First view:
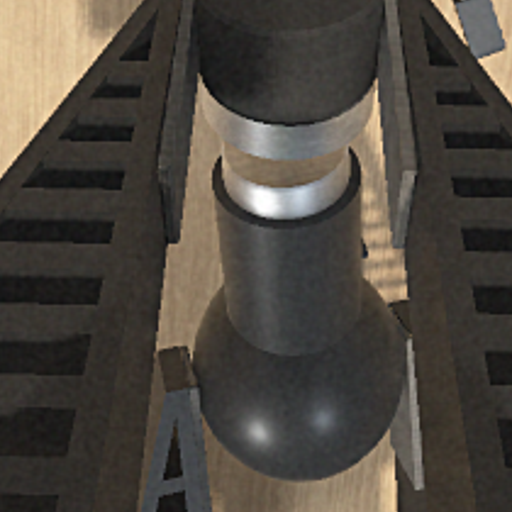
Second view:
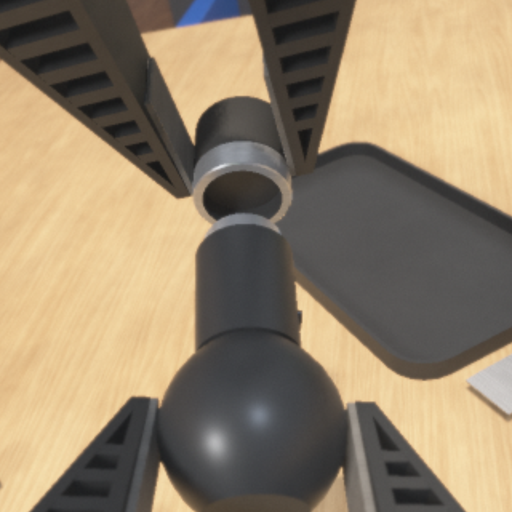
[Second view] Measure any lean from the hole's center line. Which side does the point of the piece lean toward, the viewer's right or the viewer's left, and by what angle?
The viewer's left, 1.7°
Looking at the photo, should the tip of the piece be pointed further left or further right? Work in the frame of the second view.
It should be pointed further right.
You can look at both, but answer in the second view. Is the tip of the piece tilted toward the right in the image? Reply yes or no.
no
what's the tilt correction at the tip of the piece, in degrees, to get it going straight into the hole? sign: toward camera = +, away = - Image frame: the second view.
+6.2°
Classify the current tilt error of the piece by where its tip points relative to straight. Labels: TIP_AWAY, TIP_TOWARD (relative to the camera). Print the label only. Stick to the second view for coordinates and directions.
TIP_AWAY
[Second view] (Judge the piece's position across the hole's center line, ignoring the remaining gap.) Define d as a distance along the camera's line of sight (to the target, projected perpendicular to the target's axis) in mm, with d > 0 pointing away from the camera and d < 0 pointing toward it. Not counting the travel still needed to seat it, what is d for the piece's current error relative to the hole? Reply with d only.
1.7
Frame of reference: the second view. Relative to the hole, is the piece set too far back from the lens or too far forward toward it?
Too far back from the lens, 1.7 mm.
